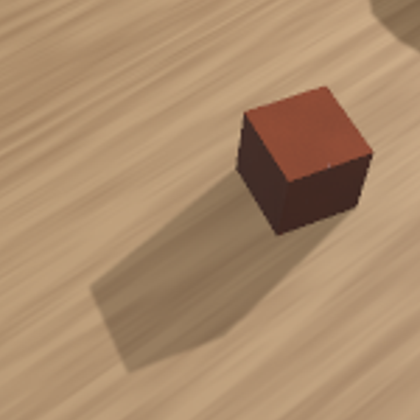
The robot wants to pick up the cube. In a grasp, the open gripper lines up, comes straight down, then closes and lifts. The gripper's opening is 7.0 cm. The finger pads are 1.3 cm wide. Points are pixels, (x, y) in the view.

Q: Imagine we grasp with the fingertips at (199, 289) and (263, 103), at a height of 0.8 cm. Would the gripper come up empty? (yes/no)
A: yes
